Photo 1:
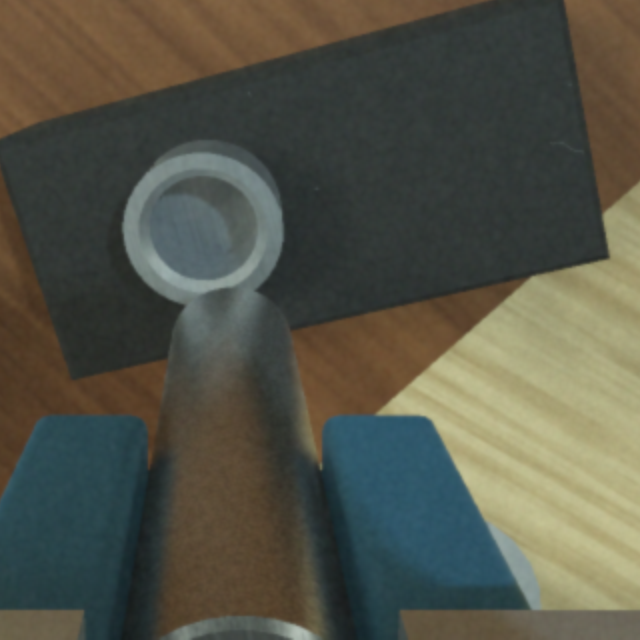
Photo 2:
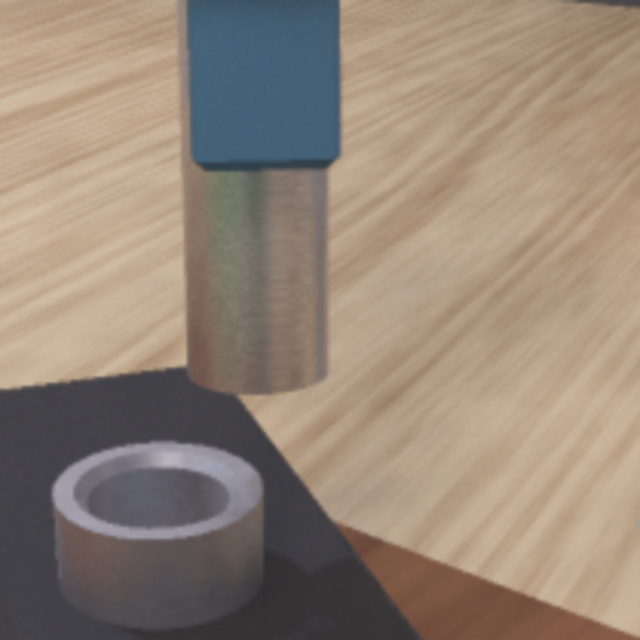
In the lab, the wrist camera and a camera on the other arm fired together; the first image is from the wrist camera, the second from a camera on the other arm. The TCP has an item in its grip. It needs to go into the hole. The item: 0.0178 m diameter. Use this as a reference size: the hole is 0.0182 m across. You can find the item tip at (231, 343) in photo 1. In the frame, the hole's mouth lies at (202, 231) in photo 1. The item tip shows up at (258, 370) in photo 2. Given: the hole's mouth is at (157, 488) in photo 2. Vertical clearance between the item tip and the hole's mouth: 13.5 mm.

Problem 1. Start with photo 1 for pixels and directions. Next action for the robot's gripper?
Swing the item's back end 3° left, pivoting on its leading end. Move the item 7.6 mm left and 11.8 mm to the near side. Then slide it straight in.

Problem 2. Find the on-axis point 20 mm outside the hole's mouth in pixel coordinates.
(189, 275)

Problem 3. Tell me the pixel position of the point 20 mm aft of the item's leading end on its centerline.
(233, 420)

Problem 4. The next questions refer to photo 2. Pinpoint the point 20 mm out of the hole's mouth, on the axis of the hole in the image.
(151, 340)

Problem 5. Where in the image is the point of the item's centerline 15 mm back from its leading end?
(256, 254)

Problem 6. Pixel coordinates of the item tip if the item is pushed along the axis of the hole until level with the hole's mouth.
(259, 466)

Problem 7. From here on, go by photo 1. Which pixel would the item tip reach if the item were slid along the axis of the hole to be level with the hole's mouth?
(235, 306)

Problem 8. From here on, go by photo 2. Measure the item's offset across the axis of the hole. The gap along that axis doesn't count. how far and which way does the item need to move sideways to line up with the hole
13.0 mm left
